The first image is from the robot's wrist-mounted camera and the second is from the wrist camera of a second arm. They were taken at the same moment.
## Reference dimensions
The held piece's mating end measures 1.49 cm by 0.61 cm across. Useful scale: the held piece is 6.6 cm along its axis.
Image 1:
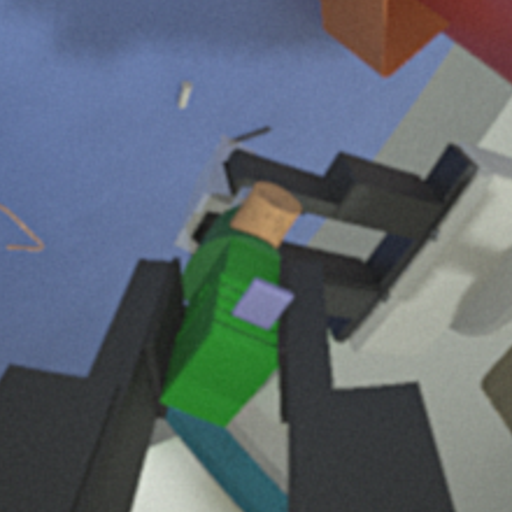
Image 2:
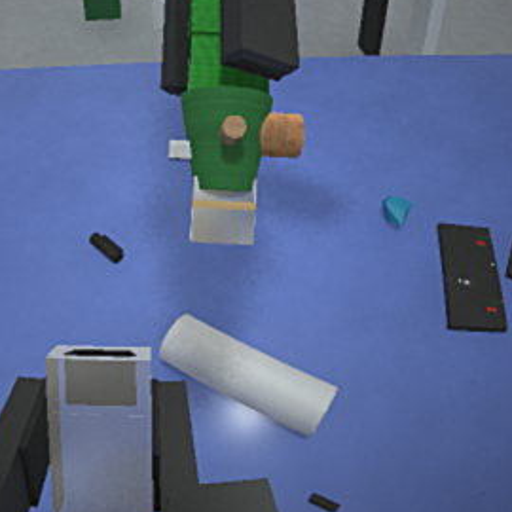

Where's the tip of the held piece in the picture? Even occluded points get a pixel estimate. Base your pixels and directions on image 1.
(243, 207)

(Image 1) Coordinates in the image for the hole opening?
(209, 229)

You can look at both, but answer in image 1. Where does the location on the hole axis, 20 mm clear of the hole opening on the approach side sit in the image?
(199, 267)

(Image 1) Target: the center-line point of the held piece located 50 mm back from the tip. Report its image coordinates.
(226, 326)

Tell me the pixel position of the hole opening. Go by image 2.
(100, 352)

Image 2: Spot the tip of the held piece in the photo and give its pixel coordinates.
(220, 243)

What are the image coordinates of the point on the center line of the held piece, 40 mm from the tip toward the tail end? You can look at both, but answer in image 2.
(227, 80)

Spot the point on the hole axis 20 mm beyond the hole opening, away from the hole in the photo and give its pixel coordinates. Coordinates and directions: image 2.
(99, 269)

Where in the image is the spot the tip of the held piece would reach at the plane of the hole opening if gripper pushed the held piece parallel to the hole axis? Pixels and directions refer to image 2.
(222, 350)

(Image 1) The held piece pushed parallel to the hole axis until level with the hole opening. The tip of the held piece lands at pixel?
(251, 163)

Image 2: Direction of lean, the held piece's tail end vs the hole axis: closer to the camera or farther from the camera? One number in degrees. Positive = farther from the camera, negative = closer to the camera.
0.9

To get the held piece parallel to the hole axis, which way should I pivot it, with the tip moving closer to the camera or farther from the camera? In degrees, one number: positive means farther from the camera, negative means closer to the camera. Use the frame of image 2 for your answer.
0.9

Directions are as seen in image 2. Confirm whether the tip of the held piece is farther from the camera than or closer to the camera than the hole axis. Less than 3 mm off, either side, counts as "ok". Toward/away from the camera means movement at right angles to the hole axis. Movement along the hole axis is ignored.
ok

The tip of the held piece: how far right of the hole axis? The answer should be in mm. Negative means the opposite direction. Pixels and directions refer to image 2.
28

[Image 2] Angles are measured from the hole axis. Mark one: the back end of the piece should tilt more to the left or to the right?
left

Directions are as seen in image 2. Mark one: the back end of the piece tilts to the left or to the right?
right
